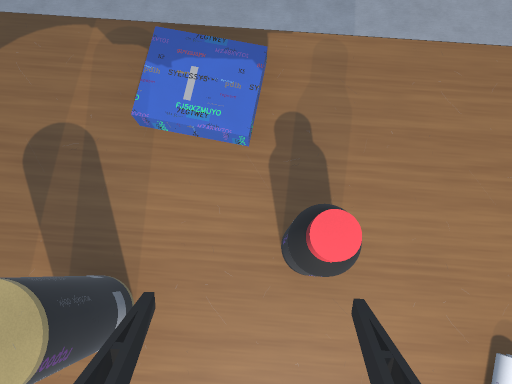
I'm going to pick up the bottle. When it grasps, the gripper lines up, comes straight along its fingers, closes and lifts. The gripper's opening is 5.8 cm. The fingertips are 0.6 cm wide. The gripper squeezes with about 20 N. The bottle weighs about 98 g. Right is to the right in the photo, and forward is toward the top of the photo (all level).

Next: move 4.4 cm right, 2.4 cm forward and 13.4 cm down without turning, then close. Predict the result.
It's held firmly, and lifts cleanly.
